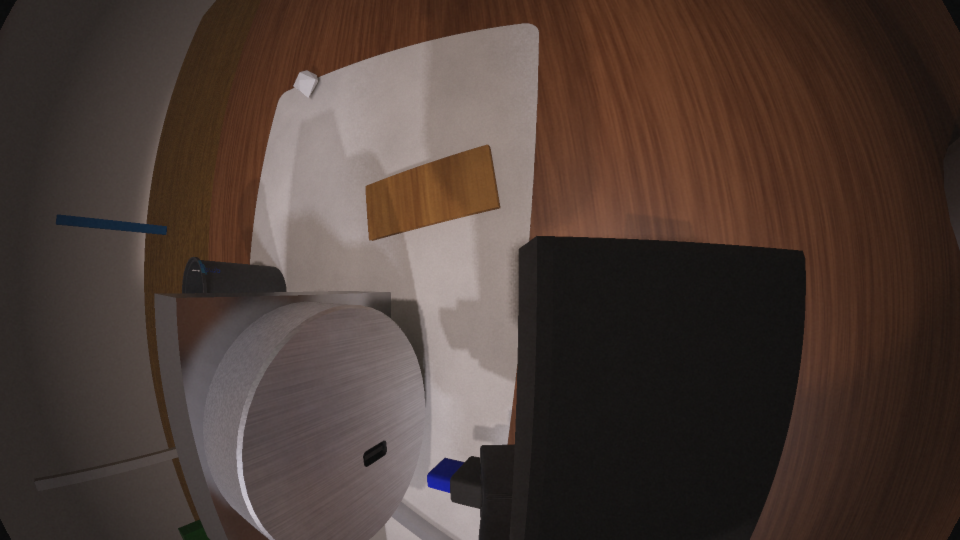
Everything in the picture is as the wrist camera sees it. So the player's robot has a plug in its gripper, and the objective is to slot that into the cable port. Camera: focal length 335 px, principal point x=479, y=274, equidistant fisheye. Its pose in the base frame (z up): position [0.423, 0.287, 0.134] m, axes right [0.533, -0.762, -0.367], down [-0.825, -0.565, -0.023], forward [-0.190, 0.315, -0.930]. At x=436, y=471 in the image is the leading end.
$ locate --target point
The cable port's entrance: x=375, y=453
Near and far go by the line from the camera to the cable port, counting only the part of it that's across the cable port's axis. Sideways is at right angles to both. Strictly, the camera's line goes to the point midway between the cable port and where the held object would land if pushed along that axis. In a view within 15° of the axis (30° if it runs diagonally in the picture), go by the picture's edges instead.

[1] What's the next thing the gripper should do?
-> It's lined up and straight, so slide it straight in.

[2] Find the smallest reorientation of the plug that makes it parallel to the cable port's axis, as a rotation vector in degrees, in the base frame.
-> [0, 0, 0]

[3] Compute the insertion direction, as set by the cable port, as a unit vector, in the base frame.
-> [-0.57, 0.82, 0.00]

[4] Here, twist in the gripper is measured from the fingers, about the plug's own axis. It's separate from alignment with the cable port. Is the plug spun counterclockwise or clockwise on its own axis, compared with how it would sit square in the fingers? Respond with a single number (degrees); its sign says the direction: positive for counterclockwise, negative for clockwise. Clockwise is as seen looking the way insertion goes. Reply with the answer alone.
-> 0

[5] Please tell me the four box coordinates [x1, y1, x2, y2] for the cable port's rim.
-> [362, 438, 387, 468]

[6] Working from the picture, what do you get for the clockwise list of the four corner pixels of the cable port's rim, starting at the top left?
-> x=362, y=453, x=386, y=438, x=387, y=453, x=364, y=468

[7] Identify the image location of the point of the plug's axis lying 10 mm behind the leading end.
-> x=463, y=478

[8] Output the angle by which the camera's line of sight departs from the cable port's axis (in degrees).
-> 55

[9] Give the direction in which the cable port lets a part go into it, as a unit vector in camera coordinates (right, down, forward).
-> [-0.93, 0.00, 0.37]

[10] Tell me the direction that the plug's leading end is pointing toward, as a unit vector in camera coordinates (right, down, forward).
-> [-0.93, 0.00, 0.37]

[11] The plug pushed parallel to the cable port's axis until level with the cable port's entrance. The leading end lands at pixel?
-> x=375, y=453
